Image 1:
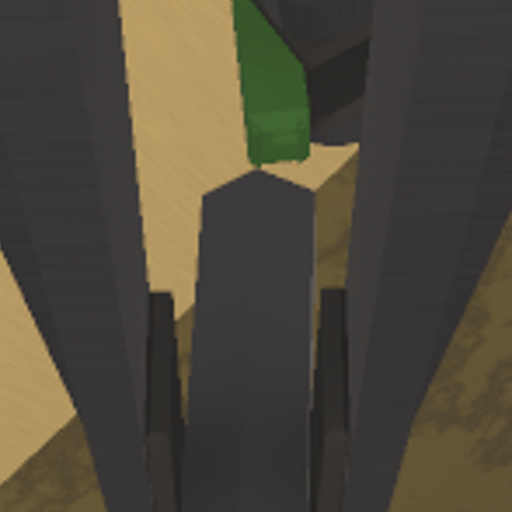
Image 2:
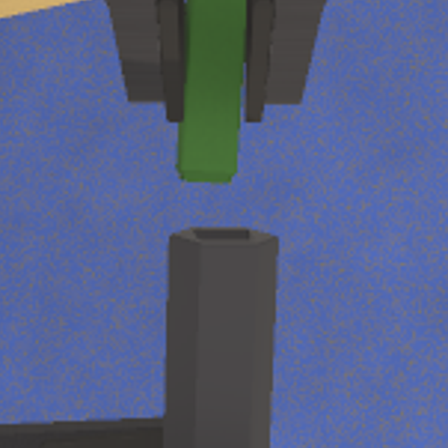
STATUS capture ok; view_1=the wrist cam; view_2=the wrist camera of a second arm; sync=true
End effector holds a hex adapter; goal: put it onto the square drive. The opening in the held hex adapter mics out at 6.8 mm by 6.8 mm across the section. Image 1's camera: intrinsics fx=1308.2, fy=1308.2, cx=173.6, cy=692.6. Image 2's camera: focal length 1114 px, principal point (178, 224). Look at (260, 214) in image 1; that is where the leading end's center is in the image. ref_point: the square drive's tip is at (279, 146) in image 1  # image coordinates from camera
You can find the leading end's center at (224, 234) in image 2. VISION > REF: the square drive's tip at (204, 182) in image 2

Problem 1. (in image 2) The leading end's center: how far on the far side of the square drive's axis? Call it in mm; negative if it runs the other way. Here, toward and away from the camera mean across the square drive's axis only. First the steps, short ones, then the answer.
Image 2: leading end at (224, 234), square drive at (204, 182)
Image 1: leading end at (260, 214), square drive at (279, 146)
Let g be the gap along the axis, d the offset away from image 2's camera, and s the offset to the right in image 2
s ≈ 2.6 mm
In image 2 it looks 5.9 mm out along the axis: 1.0 g - 0.01 d = 5.9
In image 1 it looks -2.8 mm across the axis (right is positive): -1.0 d + 0.05 s = -2.8
Solving: g = 5.9 mm, d = 2.9 mm
Answer: +2.9
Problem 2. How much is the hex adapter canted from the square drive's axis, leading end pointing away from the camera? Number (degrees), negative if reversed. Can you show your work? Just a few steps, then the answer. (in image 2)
Leading end at (224, 234)
20 mm back along its center line: (218, 399)
If it were straight, that would be at (212, 405)
The difference has a component of 4.4 px farther from the camera
At about 1.75 px/mm, that's 4.4 / 1.75 = 2.5 mm
Its rear end leans asin(2.5 / 20) = 7° that way, so its leading end points closer to the camera
Answer: -7
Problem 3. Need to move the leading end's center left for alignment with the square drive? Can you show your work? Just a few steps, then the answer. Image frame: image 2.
Leading end at (224, 234), square drive at (204, 182)
Gap along the axis ≈ 6.0 mm
Pushed straight on, it lands at (227, 183)
Its miss has a component of 22.6 px right
Scale that way ≈ 8.67 px/mm
Offset = 22.6 / 8.67 = 2.6 mm
Answer: yes
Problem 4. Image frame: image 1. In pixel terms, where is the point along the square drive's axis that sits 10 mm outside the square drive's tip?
(288, 217)
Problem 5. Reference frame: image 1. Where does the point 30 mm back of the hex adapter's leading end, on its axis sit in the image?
(247, 463)
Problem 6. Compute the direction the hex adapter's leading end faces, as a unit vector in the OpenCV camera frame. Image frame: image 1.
[0.06, -0.92, 0.39]
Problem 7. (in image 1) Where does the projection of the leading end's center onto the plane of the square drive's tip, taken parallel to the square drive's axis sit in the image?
(255, 172)
